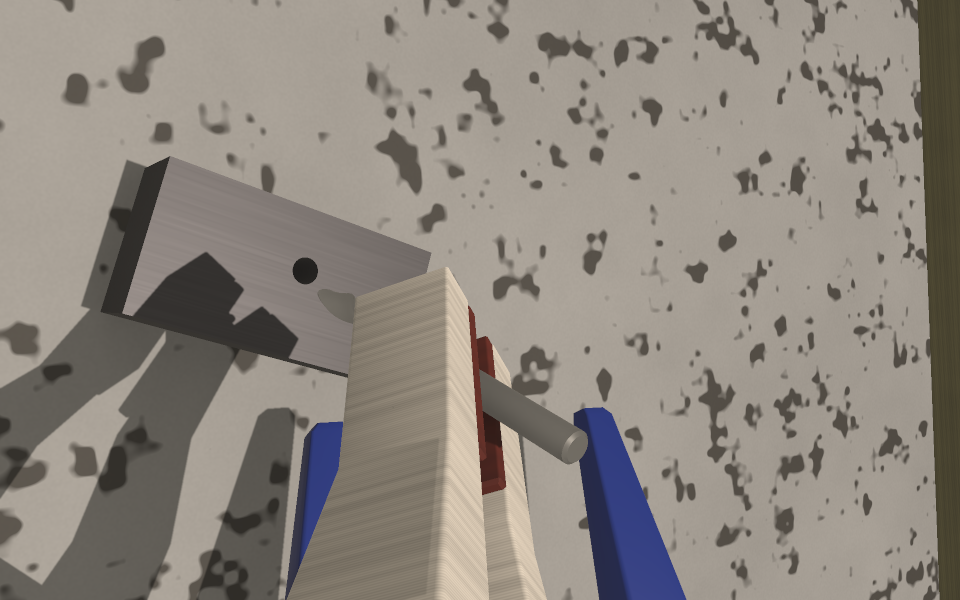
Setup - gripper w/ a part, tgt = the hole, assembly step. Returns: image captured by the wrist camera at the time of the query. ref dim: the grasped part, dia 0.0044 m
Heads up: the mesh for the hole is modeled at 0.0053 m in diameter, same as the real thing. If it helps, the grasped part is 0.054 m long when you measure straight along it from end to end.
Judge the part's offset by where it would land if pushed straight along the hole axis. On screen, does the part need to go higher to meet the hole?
Yes
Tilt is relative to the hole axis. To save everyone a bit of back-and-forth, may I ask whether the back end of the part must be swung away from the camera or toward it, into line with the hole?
Toward
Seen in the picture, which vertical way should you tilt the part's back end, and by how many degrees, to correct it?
Up, 19.7°
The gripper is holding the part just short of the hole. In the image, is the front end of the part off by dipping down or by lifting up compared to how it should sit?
up
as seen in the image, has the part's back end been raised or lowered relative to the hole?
it's been lowered.
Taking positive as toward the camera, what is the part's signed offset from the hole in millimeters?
+10.3 mm
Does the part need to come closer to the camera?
No.
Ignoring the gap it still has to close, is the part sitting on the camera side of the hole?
Yes
